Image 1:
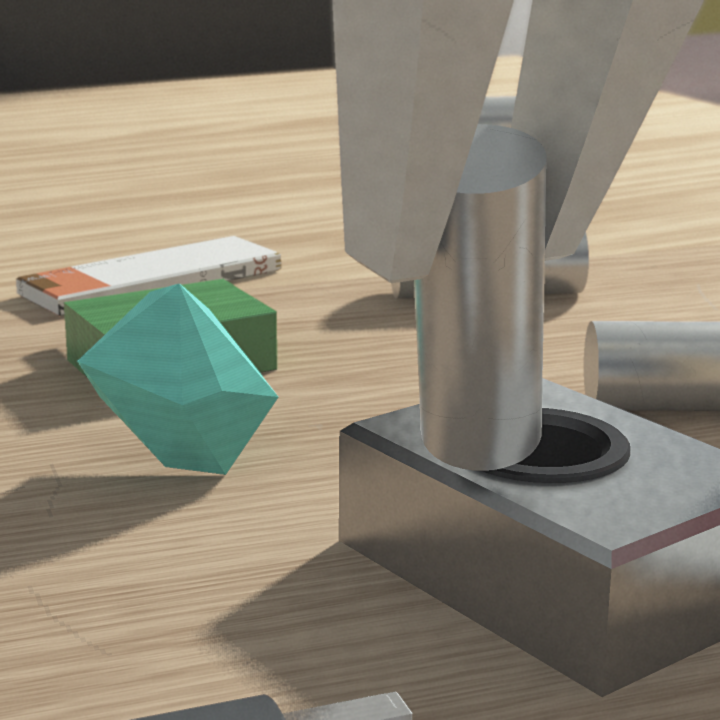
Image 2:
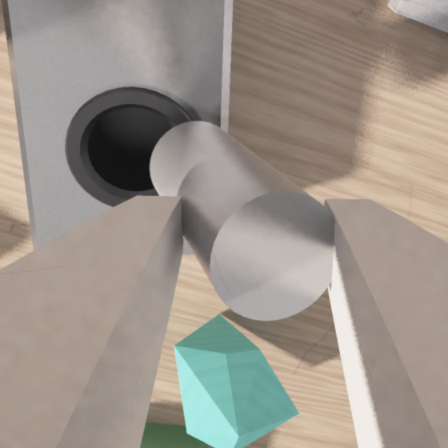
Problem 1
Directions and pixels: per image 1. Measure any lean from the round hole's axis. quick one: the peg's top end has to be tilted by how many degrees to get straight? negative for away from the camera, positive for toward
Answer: -18°
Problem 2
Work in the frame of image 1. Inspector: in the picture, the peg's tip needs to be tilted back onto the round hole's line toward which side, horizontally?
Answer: Left
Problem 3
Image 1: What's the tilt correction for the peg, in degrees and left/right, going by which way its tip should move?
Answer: 2° left
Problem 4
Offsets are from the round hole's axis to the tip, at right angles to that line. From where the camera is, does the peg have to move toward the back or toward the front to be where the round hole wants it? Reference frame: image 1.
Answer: back
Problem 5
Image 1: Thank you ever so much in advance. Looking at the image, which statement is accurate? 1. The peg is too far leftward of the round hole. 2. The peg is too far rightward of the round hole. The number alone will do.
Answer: 1
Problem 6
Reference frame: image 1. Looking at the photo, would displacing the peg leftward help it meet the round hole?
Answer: No
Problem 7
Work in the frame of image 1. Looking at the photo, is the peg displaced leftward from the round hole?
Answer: Yes
